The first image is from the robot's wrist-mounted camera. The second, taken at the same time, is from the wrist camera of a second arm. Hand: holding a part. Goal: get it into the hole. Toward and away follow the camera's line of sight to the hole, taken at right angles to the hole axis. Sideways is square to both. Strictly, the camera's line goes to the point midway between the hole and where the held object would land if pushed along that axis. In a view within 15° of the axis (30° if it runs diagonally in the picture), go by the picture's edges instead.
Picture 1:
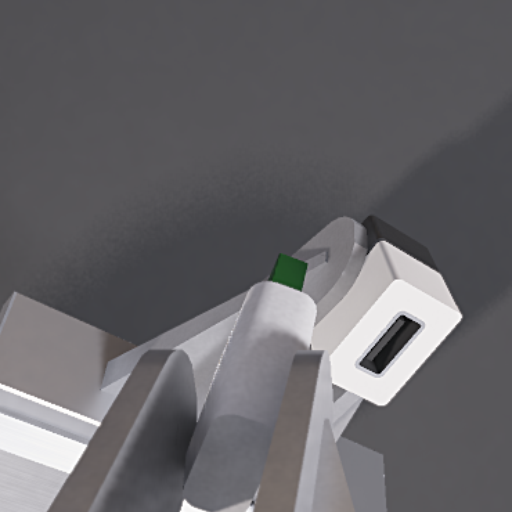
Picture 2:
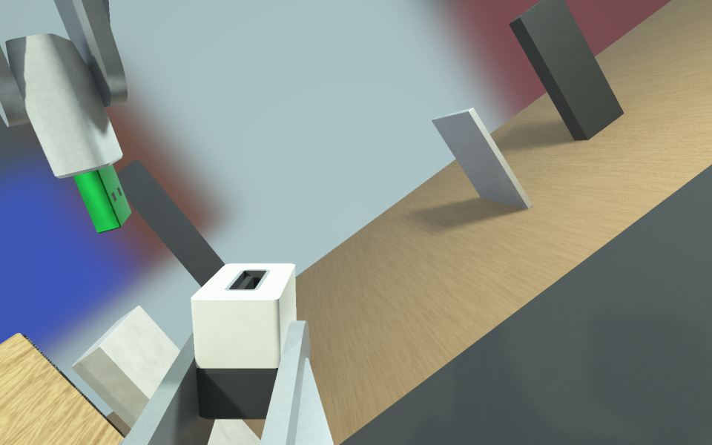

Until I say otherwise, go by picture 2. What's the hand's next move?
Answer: Tilt the part's back end 14° right and 3° farther from the camera, pivoting on its tip. Roll it 16° clockwise, as seen from its back end. Shift the part 24.5 mm right and 15.0 mm closer to the camera. Then slide it straight in.
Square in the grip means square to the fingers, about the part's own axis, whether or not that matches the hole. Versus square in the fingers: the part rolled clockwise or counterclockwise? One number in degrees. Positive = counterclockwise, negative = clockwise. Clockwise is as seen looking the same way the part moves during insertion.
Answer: -24
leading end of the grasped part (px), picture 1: [280, 289]
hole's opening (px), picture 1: [389, 344]
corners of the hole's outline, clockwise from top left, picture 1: [401, 313], [422, 325], [379, 375], [357, 364]
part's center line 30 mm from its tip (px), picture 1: [240, 431]
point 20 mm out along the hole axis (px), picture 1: [417, 423]
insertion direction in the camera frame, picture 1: [-0.24, -0.44, 0.87]
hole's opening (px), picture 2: [249, 279]
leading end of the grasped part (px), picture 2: [115, 223]
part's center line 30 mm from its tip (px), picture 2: [54, 73]
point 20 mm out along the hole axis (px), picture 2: [244, 180]
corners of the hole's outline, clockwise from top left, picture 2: [244, 270], [267, 270], [254, 289], [228, 289]
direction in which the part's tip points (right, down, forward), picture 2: [0.21, 0.92, 0.32]
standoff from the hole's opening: 10.7 mm
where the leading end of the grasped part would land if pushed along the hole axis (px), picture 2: [120, 272]
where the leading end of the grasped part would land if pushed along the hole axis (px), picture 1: [273, 252]
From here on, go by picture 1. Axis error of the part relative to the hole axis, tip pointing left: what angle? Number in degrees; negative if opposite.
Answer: -14
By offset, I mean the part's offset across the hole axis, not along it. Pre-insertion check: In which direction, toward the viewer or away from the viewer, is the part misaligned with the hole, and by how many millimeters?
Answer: Toward the viewer, 24.9 mm
